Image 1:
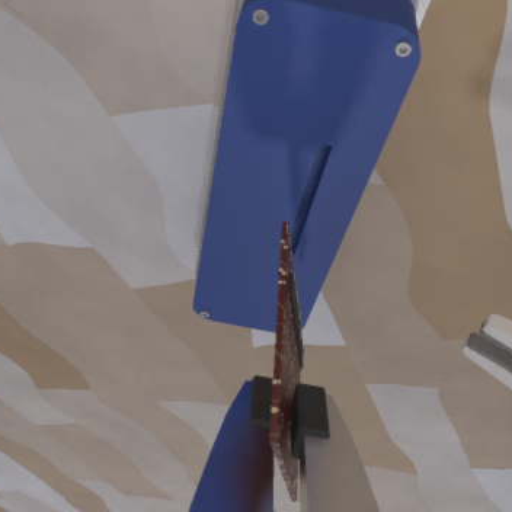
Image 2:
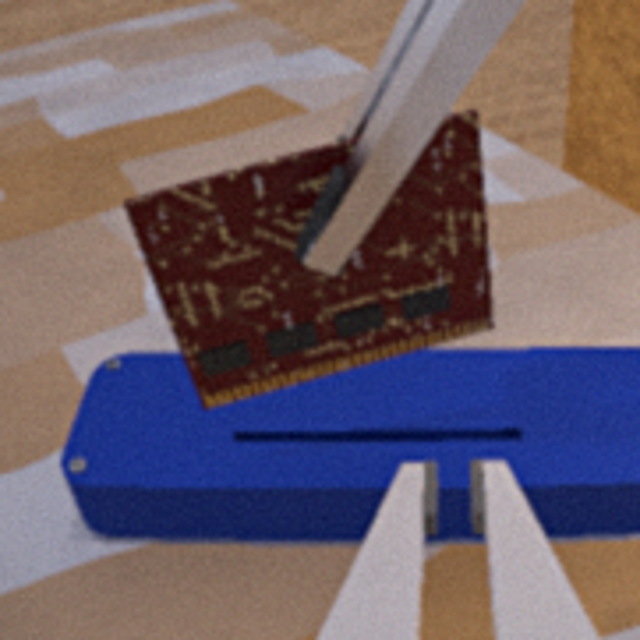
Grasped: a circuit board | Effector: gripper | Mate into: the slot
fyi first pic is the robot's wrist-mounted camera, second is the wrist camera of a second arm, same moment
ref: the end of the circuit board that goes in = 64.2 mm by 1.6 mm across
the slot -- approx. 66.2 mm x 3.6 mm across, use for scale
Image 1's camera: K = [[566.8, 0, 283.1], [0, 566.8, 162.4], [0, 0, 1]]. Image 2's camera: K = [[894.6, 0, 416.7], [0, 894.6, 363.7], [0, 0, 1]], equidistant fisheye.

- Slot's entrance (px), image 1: [301, 218]
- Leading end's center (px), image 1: [293, 280]
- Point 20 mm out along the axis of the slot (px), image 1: [296, 268]
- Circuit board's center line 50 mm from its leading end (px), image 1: [286, 462]
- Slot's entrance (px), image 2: [376, 436]
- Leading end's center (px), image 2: [349, 367]
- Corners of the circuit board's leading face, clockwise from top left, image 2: [208, 404], [487, 326], [489, 330], [209, 409]
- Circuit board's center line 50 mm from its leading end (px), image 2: [305, 168]
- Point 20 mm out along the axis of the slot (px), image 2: [373, 370]
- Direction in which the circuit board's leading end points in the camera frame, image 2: [0.11, 0.70, 0.71]
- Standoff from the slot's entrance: 21 mm
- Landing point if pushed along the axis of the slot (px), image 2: [355, 436]
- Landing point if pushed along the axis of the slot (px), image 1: [298, 227]
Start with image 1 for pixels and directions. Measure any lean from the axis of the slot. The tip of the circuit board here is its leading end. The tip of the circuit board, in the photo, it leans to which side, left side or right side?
left
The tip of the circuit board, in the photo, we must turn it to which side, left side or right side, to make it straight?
right
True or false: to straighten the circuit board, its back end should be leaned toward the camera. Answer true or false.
true
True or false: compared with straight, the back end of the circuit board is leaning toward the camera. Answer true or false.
false
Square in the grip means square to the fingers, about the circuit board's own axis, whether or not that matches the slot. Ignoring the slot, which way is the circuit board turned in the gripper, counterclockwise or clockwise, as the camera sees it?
It's turned counterclockwise in the gripper.
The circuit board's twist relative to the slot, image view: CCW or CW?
CCW
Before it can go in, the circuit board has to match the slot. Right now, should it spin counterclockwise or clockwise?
clockwise
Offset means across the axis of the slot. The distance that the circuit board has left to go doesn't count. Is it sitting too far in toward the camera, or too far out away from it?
Too far out away from it
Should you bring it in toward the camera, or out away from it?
In toward the camera
